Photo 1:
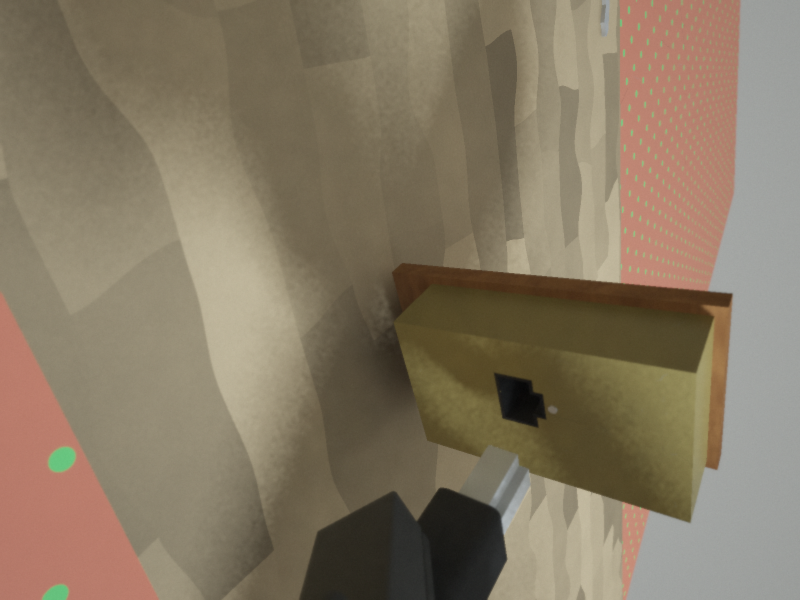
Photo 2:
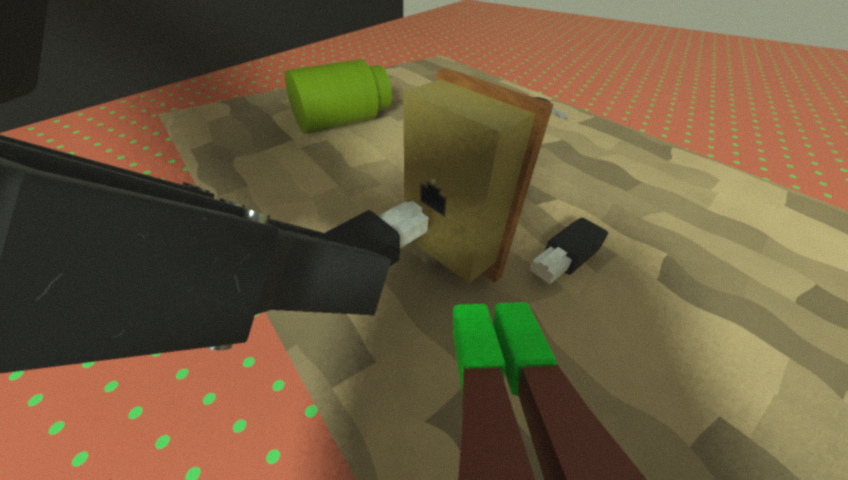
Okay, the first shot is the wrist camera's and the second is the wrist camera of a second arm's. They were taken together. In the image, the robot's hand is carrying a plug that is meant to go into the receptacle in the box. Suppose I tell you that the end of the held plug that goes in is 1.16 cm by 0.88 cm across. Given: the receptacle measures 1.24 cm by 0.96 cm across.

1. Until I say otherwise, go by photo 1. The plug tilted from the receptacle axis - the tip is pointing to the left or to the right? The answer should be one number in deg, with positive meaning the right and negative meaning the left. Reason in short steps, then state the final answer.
Tip at x=505, y=467
20 mm back along its center line: x=461, y=543
If it were straight, that would be at x=461, y=543
The difference has a component of 0.0 px to the left
At about 5.52 px/mm, that's 0.0 / 5.52 = 0.0 mm
Its rear end leans asin(0.0 / 20) = 0° that way
=> 0

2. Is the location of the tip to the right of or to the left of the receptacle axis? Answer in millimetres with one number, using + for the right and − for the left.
+5.5

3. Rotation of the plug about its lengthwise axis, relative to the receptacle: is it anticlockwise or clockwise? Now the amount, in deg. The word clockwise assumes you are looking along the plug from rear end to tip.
Clockwise, 3°

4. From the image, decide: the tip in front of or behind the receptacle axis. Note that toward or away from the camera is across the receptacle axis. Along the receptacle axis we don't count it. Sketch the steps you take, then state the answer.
Photo 1: tip at x=505, y=467, receptacle at x=516, y=400
Photo 2: tip at x=416, y=216, receptacle at x=432, y=199
Let g be the gap along the axis, d the offset away from photo 1's camera, and s the offset to the right in photo 1
s ≈ 5.5 mm
In photo 1 it looks 13.3 mm out along the axis: 0.76 g + 0.65 d - 0.02 s = 13.3
In photo 2 it looks 2.3 mm across the axis (down is positive): 0.97 d - 0.25 s = 2.3
Solving: g = 14.4 mm, d = 3.8 mm
=> Behind
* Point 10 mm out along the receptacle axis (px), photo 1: x=497, y=429
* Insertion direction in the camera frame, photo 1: [0.55, -0.52, 0.65]
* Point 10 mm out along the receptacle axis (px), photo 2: x=414, y=210
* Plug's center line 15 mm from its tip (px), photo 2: x=384, y=234
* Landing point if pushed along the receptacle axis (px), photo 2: x=444, y=199
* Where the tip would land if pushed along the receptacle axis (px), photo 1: x=532, y=422
